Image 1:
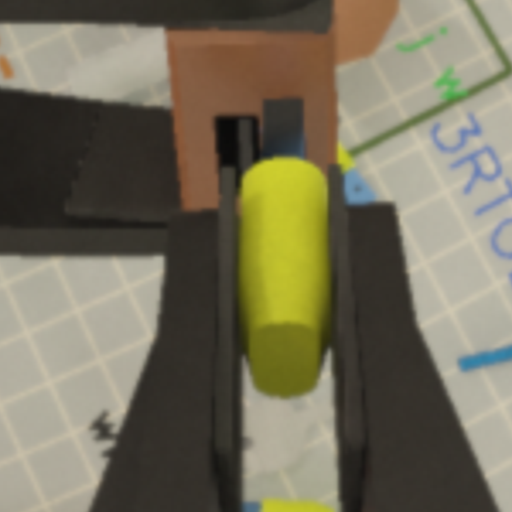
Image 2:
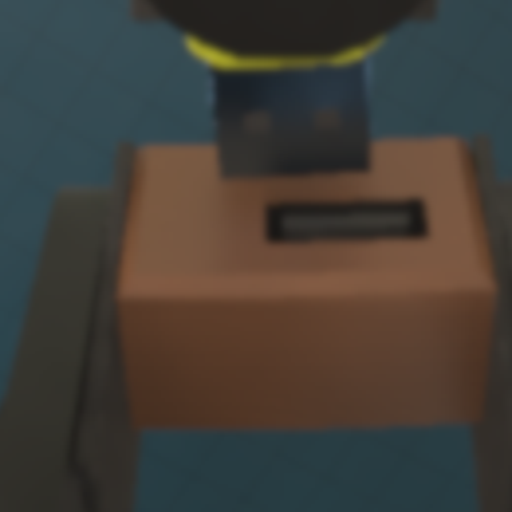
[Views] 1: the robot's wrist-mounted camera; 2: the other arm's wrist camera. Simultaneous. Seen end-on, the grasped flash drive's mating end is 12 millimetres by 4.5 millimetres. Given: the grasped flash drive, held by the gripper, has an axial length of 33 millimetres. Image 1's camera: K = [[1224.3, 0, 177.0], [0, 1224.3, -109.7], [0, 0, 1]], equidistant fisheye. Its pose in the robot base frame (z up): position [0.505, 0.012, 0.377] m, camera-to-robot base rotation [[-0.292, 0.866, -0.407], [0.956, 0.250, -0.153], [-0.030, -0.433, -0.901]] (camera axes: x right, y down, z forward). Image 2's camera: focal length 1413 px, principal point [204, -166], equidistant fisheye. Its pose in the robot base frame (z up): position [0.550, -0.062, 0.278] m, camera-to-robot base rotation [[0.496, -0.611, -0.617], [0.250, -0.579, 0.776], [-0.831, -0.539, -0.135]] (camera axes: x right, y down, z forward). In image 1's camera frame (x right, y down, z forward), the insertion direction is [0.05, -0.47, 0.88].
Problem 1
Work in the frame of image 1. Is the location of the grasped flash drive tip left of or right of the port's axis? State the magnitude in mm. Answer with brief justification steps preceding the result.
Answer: Leading end at [284, 139], port at [238, 156]
Gap along the axis ≈ 1.8 mm
Pushed straight in, it lands at [284, 129]
Its miss has a component of 45.8 px right
Scale that way ≈ 8.78 px/mm
Offset = 45.8 / 8.78 = 5.2 mm
=> 5.2 mm right
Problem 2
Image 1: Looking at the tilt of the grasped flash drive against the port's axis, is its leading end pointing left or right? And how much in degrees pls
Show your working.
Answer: Leading end at [284, 139]
30 mm back along its center line: [284, 336]
If it were straight, that would be at [288, 343]
The difference has a component of 4.0 px left
At about 10.79 px/mm, that's 4.0 / 10.79 = 0.4 mm
Its back end leans asin(0.4 / 30) = 1° that way, so its leading end points right
=> 1° right
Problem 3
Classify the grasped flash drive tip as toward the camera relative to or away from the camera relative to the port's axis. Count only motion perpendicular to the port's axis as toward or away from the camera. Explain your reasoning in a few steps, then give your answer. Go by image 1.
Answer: Image 1: leading end at [284, 139], port at [238, 156]
Image 2: leading end at [295, 161], port at [346, 220]
Let g be the gap along the axis, d the offset away from image 1's camera, and s the offset to the right in image 1
s ≈ 5.2 mm
In image 1 it looks -2.0 mm out along the axis: 0.65 g + 0.76 d - 0.02 s = -2.0
In image 2 it looks -4.1 mm across the axis (right is positive): 1.0 d - 0.01 s = -4.1
Solving: g = 1.8 mm, d = -4.0 mm
=> Toward
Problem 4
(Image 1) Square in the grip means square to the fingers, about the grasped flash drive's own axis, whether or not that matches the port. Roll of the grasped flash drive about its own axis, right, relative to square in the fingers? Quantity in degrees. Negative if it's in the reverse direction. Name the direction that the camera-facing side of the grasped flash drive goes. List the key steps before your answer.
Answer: Across its leading end, its midline runs from [264, 140] to [304, 139]
Square in the fingers, that would run from [264, 140] to [304, 139]
So it's rolled about 0°
=> 0
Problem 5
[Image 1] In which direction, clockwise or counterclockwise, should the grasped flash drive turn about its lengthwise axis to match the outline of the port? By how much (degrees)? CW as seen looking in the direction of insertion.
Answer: 0°
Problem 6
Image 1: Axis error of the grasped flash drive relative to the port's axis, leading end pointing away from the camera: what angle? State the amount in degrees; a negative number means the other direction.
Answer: 2
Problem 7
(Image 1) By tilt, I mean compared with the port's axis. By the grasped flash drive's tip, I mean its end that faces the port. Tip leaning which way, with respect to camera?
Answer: Away from the camera.
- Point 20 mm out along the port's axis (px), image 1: [235, 282]
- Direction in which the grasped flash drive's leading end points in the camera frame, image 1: [0.07, -0.44, 0.89]
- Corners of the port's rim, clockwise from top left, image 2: [264, 202], [425, 197], [431, 239], [264, 244]
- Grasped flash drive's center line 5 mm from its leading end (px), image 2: [292, 110]
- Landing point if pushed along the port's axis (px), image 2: [295, 179]
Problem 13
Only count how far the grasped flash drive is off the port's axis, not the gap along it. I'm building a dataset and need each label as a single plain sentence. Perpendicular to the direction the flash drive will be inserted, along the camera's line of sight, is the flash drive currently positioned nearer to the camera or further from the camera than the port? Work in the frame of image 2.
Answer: It is positioned further from the camera.
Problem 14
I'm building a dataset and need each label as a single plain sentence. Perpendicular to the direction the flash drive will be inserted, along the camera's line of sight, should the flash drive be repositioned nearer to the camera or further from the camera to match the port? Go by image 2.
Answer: It should be repositioned nearer to the camera.
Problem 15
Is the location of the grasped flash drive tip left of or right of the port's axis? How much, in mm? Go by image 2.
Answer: 4.0 mm left
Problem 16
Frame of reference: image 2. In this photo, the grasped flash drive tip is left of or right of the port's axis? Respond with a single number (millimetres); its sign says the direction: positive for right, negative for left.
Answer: -4.0
